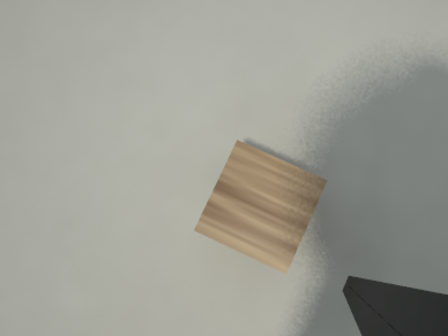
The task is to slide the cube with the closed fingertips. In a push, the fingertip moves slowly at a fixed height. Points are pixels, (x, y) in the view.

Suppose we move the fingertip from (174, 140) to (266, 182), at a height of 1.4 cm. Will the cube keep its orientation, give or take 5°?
No

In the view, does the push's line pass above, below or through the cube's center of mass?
Above it

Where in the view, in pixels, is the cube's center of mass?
(262, 207)

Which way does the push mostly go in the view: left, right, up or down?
right
